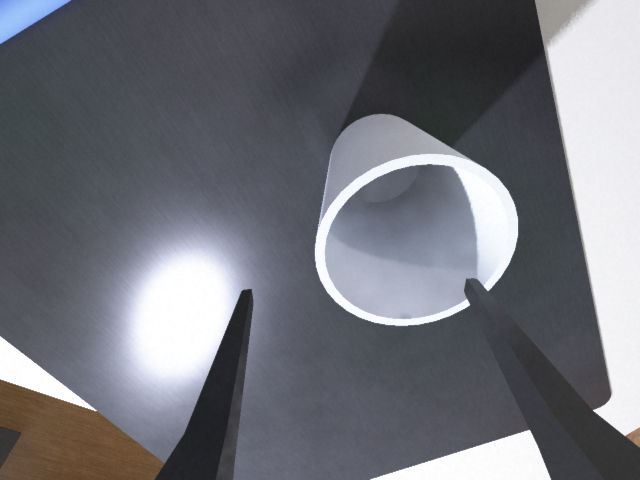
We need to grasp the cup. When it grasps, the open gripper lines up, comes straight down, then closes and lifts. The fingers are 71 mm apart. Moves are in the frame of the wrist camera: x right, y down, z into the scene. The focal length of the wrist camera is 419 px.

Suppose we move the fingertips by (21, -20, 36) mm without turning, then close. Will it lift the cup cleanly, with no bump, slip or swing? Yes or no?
No

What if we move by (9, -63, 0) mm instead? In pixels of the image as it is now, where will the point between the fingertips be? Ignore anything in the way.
(387, 101)

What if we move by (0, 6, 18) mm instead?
(355, 300)

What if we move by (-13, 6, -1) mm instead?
(321, 307)

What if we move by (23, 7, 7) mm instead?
(424, 306)
